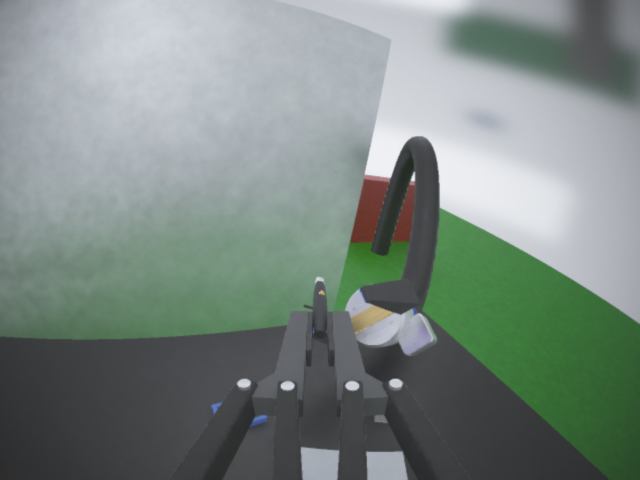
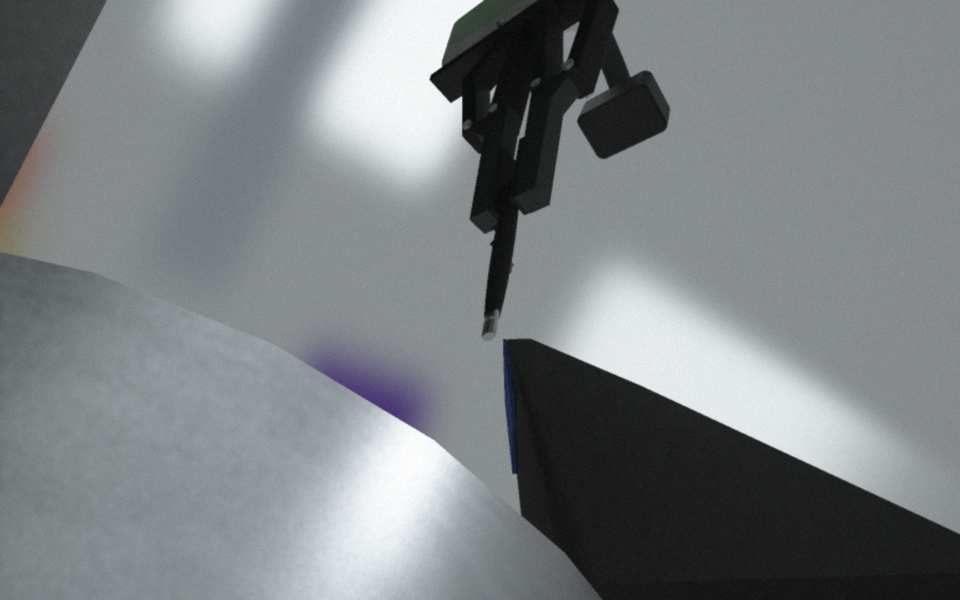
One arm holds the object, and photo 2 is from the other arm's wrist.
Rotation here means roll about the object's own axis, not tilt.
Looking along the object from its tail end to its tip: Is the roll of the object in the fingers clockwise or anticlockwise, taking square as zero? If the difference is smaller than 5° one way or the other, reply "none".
Clockwise

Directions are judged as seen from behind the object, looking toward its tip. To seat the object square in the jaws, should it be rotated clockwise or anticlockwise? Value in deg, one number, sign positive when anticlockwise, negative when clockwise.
+18.4

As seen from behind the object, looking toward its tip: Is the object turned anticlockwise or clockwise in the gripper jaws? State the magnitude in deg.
Clockwise, 18.4°

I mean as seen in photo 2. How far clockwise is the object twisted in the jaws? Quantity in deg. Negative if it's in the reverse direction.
-18.4
